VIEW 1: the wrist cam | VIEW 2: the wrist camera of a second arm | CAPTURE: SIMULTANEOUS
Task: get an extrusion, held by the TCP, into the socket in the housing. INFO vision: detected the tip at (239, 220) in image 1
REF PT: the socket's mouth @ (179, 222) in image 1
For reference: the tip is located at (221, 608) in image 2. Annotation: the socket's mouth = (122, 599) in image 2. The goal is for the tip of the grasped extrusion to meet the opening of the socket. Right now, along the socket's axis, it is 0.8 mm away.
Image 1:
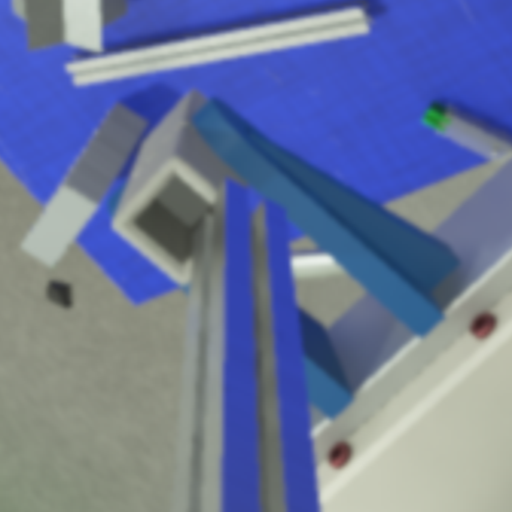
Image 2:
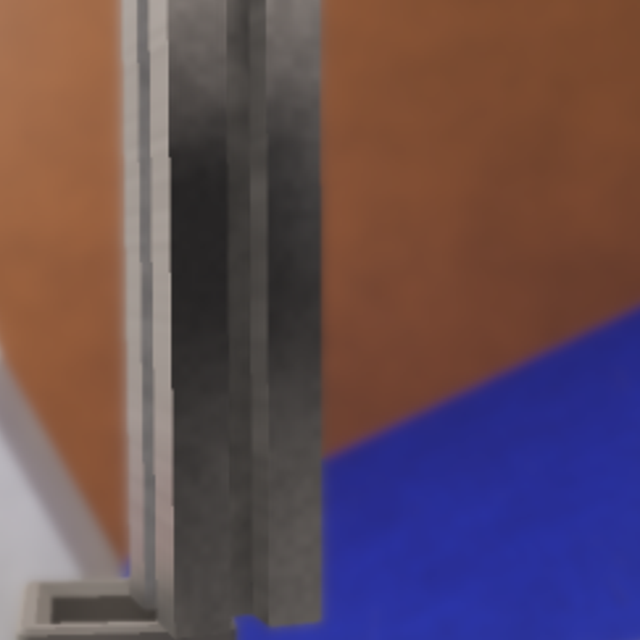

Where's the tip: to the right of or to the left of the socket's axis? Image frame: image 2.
right
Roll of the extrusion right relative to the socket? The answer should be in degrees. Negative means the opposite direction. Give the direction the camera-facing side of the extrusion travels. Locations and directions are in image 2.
13
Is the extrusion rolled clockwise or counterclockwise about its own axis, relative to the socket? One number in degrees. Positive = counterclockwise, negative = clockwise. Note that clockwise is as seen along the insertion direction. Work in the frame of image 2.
13
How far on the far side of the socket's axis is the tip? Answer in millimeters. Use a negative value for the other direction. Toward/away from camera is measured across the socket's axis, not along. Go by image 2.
-5.8
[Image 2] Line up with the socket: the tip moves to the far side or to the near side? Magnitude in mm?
5.8 mm to the far side
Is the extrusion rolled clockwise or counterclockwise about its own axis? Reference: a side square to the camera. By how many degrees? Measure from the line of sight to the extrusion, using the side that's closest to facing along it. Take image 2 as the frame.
21 degrees counterclockwise
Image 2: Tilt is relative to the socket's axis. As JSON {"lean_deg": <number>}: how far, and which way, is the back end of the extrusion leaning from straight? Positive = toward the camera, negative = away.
{"lean_deg": 2}
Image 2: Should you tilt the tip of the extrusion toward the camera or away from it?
toward
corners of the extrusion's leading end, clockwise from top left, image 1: (226, 177), (285, 208), (253, 263), (194, 233)
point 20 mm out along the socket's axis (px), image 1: (169, 266)
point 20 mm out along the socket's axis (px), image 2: (118, 323)
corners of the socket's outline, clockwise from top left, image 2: (51, 585), (185, 581), (201, 616), (49, 620)
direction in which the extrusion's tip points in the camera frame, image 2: [0.01, 1.00, 0.07]
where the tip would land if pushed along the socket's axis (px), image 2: (221, 620)
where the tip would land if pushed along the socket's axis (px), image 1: (239, 219)
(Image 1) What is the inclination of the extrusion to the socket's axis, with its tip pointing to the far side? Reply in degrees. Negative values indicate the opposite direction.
-1
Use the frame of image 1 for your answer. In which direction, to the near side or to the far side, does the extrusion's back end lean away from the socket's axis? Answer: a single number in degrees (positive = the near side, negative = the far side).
-1
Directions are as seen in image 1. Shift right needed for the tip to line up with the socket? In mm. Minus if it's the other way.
-8.9
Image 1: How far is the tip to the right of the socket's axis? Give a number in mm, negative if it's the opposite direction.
8.9
